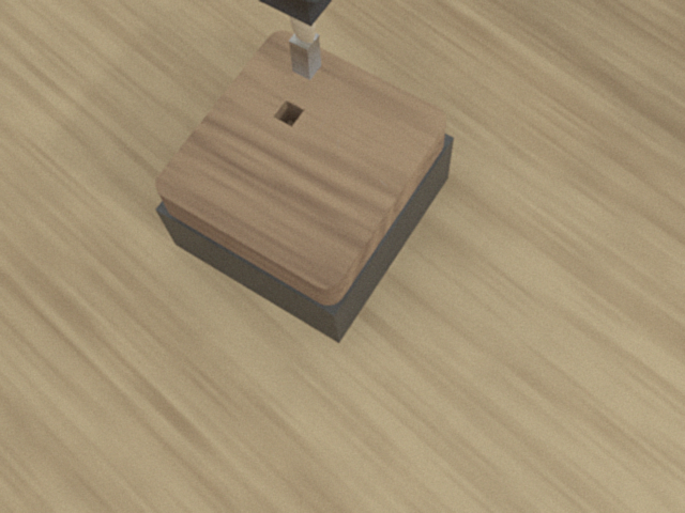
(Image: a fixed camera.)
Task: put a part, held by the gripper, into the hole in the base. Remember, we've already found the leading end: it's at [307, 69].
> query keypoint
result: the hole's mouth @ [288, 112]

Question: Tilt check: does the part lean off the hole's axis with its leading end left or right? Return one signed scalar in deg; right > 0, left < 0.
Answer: -2
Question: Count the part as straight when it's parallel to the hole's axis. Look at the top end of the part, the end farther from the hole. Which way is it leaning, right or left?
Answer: Right
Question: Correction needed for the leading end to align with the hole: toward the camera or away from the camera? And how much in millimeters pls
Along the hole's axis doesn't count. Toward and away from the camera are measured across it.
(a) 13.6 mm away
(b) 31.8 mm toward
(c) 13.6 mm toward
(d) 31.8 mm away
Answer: c
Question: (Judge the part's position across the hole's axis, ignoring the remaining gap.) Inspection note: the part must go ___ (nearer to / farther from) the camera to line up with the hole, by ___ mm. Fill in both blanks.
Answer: Nearer to, 13.6 mm
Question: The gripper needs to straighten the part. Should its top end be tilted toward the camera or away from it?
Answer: toward
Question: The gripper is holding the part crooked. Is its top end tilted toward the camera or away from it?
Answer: away
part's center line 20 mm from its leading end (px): [303, 34]
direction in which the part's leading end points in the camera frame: [0.02, 0.42, 0.91]
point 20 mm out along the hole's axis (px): [282, 82]
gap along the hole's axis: 6.2 mm
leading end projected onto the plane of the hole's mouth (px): [308, 78]
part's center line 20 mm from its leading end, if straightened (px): [302, 35]
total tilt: 3°
